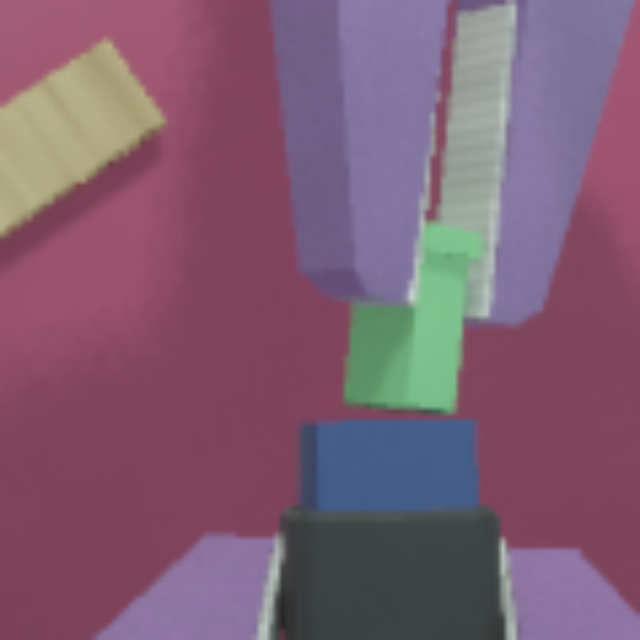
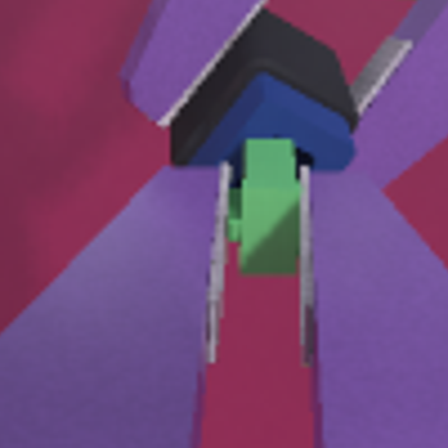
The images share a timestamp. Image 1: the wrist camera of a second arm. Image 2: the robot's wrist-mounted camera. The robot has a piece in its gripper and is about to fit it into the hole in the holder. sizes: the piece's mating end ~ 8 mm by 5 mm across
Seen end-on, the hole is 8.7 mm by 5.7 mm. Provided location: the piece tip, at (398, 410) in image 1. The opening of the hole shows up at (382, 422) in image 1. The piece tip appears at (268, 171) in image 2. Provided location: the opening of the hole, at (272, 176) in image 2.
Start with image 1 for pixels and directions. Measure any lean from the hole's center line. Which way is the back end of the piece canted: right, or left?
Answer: It's canted right.

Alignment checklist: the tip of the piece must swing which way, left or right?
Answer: right

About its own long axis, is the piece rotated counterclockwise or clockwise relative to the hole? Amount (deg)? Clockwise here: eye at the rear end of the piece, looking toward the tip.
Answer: Counterclockwise, 33 deg

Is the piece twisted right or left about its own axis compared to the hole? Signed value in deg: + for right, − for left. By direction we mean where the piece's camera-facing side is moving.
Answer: +33

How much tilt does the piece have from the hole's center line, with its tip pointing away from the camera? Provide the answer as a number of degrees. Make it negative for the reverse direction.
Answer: 0

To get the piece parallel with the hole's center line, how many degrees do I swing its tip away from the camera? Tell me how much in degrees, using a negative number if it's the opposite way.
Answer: 0

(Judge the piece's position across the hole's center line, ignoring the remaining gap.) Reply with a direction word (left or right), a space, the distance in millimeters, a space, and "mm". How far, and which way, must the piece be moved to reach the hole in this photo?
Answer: left 1.2 mm

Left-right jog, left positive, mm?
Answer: 1.2 mm
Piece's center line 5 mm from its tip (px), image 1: (404, 347)
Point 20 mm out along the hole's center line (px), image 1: (376, 171)
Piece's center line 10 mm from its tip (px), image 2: (269, 213)
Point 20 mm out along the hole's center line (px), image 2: (295, 281)
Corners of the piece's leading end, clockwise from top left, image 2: (245, 136), (293, 137), (291, 205), (243, 204)
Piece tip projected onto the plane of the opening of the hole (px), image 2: (267, 167)
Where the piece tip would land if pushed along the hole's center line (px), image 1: (398, 421)
